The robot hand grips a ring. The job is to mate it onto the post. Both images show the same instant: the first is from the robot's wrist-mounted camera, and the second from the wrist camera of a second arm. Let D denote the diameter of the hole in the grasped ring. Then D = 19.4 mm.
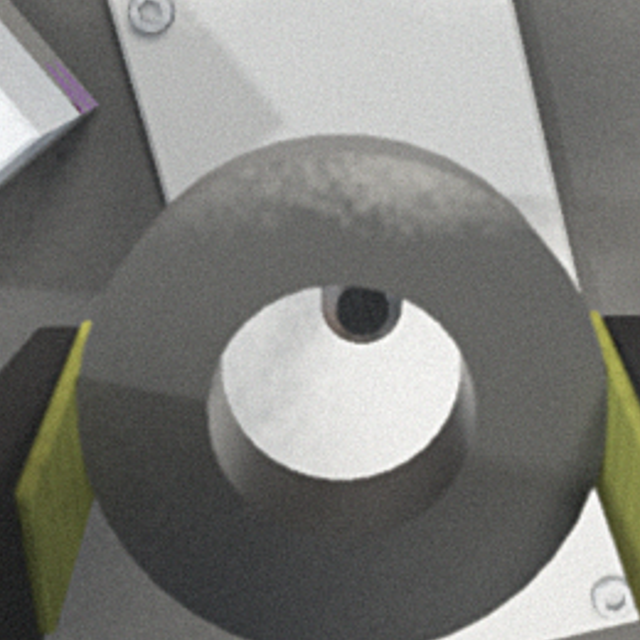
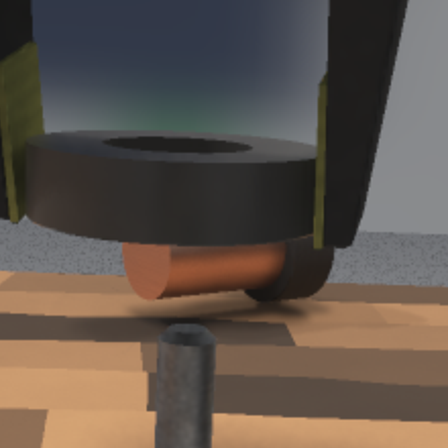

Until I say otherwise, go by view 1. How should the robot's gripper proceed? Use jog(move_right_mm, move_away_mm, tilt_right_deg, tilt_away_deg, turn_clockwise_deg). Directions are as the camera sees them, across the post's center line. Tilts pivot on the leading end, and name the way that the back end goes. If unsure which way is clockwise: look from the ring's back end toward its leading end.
jog(2.2, -0.1, 0, 0, 0)
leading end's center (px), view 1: (340,367)
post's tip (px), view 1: (362,309)
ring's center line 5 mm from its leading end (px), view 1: (341,390)
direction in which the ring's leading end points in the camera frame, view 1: [0.01, -0.16, 0.99]
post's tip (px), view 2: (187,328)
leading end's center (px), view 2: (175,219)
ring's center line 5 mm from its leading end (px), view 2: (176,180)
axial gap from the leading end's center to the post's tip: 14.5 mm
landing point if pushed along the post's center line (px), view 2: (171,326)
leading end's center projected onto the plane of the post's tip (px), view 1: (339,312)
